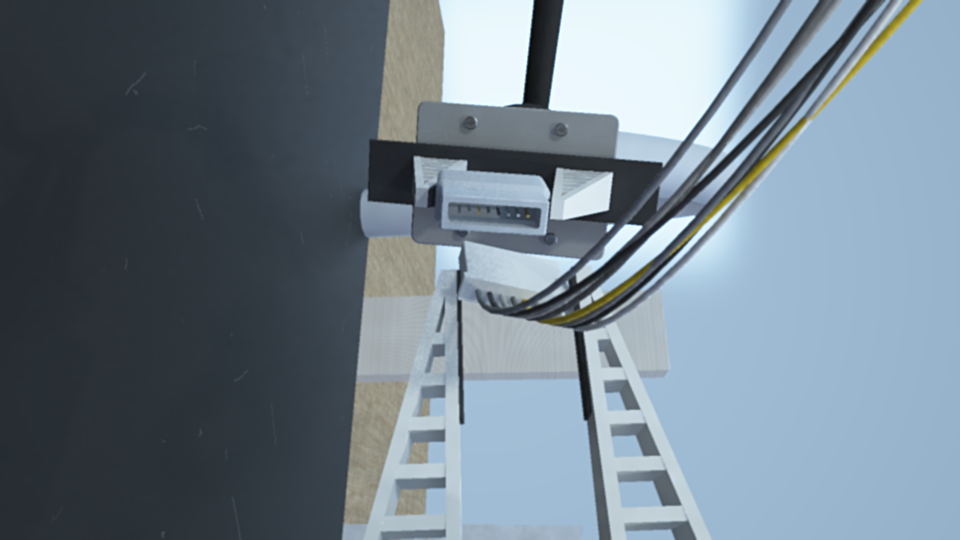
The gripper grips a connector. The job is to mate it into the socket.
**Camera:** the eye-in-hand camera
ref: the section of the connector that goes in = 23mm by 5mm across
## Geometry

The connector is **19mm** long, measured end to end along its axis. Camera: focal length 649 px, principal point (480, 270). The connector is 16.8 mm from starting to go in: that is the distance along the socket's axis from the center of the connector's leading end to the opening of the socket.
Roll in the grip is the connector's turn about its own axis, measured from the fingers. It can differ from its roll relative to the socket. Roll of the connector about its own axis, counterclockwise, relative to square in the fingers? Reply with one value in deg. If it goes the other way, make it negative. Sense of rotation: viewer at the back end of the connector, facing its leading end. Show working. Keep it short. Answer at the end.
Across its leading end, its midline runs from (460, 249) to (555, 270)
Square in the fingers, that would run from (458, 262) to (557, 257)
So it's rolled about 16° clockwise
Answer: -16
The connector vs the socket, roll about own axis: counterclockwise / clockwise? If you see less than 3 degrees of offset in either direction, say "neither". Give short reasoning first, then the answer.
Across its leading end, its midline runs from (460, 249) to (555, 270)
Matched to the socket, that would run from (458, 257) to (557, 262)
So it's rolled about 11° clockwise
Answer: Clockwise
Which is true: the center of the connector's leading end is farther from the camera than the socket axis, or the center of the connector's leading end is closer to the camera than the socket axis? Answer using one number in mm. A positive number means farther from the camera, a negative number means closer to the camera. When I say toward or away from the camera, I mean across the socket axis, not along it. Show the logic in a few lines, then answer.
Leading end at (508, 260), socket at (494, 215)
Gap along the axis ≈ 16.8 mm
Pushed straight in, it lands at (502, 237)
Its miss has a component of 23.4 px farther from the camera
Scale that way ≈ 3.76 px/mm
Offset = 23.4 / 3.76 = 6.2 mm
Answer: 6.2
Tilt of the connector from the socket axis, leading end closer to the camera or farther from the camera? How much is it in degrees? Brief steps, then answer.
If it were straight, the connector would be seen about 21° from end-on
It's seen about 27° from end-on
Its back end leans 27 - 21 = 6° farther from the camera, so its leading end points closer to the camera
Answer: Closer, 6 degrees
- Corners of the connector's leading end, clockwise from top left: (463, 239), (558, 261), (551, 279), (457, 259)
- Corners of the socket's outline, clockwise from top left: (448, 201), (541, 208), (539, 229), (447, 223)
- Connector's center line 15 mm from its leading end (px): (516, 291)
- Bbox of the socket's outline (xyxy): [447, 201, 541, 229]
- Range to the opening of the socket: 16.4 cm
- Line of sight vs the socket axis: 16 degrees
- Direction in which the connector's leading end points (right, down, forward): [-0.08, -0.45, 0.89]
